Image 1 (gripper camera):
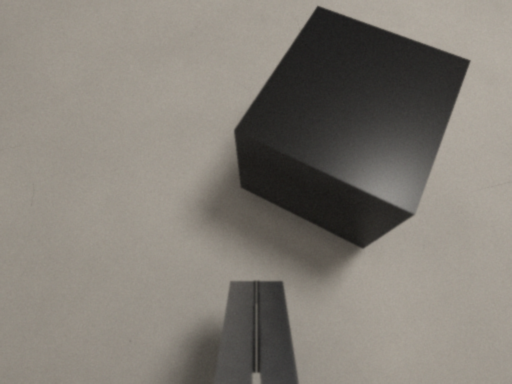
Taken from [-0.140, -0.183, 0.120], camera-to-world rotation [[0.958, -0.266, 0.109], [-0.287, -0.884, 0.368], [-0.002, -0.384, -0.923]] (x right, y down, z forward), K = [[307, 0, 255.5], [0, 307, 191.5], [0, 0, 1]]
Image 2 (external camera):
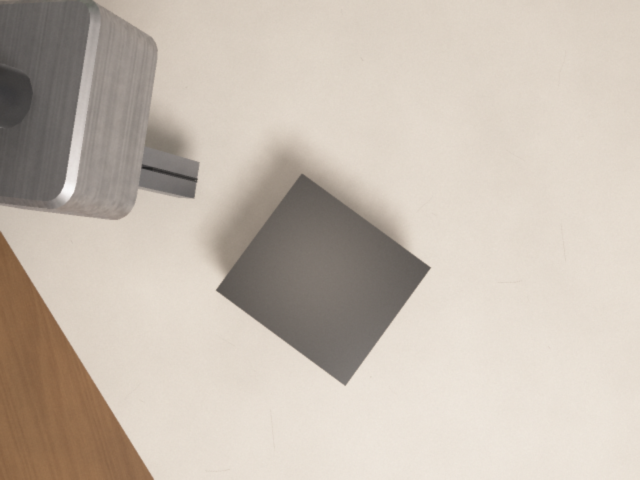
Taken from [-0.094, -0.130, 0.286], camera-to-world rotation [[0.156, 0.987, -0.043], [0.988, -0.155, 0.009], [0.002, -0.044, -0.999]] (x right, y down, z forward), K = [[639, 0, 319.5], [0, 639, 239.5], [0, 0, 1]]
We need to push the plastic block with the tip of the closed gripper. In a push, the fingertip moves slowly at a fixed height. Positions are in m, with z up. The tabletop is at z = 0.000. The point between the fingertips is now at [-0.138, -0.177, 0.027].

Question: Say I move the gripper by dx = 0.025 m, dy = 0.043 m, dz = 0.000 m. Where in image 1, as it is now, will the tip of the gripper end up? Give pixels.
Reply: [289, 149]

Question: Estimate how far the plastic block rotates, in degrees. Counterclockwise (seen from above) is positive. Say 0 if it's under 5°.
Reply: -12
